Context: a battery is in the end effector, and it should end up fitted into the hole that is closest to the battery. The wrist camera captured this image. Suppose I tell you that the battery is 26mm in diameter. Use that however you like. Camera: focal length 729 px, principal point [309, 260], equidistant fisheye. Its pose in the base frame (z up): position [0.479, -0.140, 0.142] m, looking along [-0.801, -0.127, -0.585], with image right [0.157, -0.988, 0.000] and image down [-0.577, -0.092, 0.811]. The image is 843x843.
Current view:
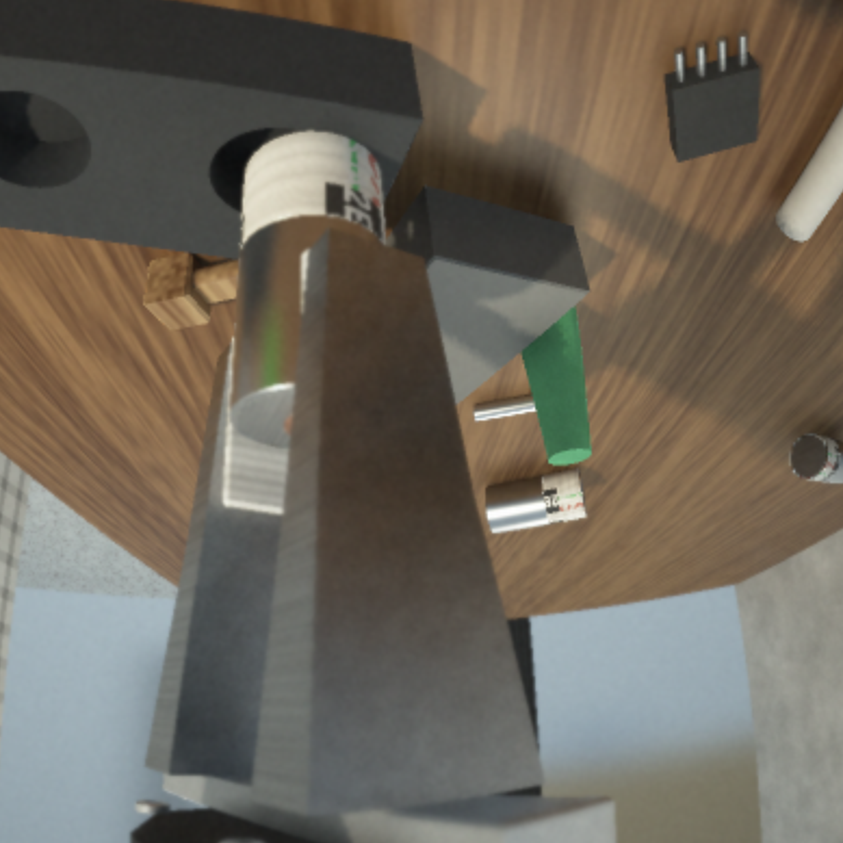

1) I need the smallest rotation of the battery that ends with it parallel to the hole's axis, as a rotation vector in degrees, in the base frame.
[0, 0, 0]
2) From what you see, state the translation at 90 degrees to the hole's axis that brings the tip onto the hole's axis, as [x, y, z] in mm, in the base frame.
[-0.8, 6.7, 0.0]
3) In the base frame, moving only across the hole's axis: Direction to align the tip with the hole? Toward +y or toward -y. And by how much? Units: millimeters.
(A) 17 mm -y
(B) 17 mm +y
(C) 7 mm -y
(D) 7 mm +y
D
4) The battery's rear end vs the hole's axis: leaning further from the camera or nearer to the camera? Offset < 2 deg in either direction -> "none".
none
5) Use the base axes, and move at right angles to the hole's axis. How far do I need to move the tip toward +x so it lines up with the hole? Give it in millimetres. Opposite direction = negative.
-1
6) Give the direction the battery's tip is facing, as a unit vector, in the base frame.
[0.00, 0.00, -1.00]
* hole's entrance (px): [277, 177]
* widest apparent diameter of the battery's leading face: 135 px
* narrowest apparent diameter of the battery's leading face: 90 px
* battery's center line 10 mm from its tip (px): [312, 219]
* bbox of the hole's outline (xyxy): [209, 127, 346, 220]
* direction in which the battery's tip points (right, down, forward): [0.00, -0.81, 0.58]
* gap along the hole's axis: 0 mm
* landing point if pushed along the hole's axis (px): [312, 178]
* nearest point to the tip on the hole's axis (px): [277, 177]
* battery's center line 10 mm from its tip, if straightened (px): [312, 219]
